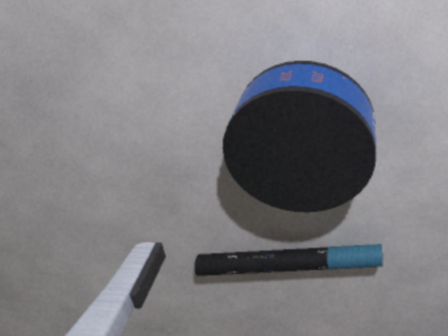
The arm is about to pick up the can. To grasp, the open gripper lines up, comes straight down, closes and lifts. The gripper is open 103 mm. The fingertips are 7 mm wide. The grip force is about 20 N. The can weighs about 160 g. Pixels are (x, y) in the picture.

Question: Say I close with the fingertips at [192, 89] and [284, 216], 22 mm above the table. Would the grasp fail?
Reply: Yes.
